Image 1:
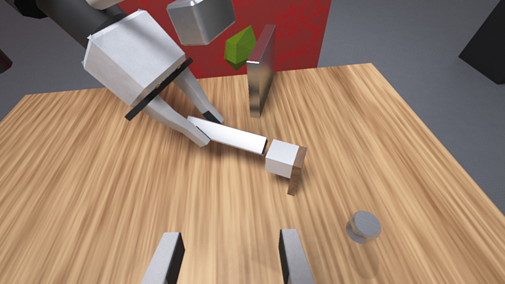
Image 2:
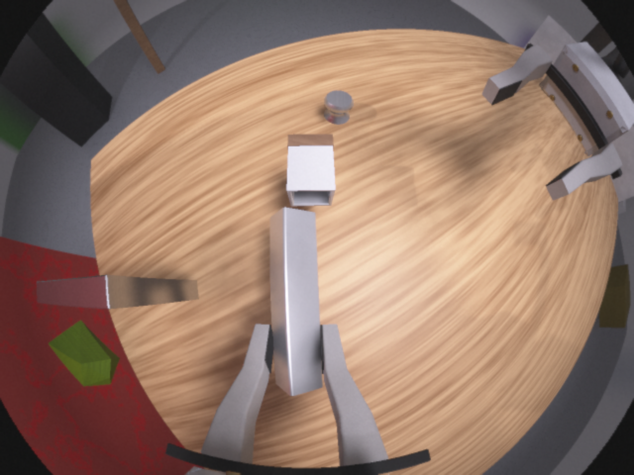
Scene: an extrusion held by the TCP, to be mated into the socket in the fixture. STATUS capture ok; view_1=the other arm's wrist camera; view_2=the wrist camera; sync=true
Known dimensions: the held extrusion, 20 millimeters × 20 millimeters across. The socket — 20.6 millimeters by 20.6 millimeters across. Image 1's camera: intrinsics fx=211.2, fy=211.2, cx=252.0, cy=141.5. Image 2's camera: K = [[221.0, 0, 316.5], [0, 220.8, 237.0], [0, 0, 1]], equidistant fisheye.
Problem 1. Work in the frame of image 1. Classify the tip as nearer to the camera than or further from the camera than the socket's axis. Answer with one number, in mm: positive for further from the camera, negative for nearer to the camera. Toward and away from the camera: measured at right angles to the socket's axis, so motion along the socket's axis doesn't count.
9
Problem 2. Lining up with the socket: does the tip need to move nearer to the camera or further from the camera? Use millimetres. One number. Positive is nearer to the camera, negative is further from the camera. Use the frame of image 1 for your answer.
9
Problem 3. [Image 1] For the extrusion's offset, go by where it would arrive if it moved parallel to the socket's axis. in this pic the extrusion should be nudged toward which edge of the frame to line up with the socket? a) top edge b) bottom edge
b
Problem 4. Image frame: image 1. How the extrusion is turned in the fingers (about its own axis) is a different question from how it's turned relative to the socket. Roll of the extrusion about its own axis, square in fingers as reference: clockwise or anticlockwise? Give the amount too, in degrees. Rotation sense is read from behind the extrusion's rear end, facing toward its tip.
32 degrees clockwise
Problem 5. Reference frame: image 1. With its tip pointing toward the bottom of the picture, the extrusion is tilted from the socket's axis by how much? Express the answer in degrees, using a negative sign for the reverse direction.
0
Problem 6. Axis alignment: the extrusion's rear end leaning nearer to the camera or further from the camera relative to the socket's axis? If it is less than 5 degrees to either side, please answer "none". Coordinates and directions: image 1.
none
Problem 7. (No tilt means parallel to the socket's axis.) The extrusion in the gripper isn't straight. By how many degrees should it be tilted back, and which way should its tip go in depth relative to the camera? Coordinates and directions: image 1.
2°, tip toward the camera
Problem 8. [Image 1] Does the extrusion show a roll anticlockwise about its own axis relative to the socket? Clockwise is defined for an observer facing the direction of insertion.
No
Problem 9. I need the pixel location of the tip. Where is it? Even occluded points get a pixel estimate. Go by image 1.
(264, 146)
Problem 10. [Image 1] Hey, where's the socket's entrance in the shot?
(269, 155)
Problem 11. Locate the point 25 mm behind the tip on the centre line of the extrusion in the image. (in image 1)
(244, 140)
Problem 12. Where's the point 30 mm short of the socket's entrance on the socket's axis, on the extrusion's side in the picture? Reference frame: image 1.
(243, 147)
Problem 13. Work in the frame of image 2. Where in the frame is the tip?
(292, 215)
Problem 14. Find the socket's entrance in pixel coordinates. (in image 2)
(311, 198)
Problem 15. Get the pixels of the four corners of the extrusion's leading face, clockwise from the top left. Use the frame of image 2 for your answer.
(269, 218), (283, 207), (316, 212), (299, 222)
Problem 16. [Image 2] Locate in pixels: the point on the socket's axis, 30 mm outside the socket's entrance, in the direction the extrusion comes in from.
(312, 251)
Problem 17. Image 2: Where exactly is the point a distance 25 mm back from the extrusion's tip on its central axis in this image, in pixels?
(292, 259)
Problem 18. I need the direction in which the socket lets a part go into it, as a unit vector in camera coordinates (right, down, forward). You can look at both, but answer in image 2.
[-0.02, -0.98, 0.19]
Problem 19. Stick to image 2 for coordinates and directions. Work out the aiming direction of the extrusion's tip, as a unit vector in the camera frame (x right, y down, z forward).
[-0.04, -0.98, 0.22]
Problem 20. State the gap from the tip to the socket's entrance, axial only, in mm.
9
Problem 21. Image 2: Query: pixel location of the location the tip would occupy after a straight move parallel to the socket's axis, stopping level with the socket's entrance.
(292, 200)
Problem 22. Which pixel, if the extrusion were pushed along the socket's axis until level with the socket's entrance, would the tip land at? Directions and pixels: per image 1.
(272, 149)
